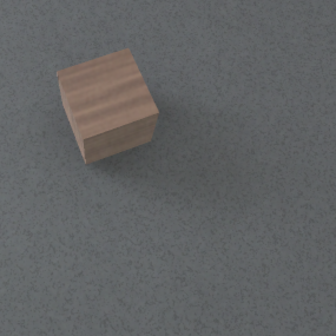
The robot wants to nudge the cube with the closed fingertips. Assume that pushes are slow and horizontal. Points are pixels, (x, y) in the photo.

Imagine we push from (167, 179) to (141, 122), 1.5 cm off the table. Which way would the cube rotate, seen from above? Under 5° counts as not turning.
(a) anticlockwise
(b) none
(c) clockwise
a
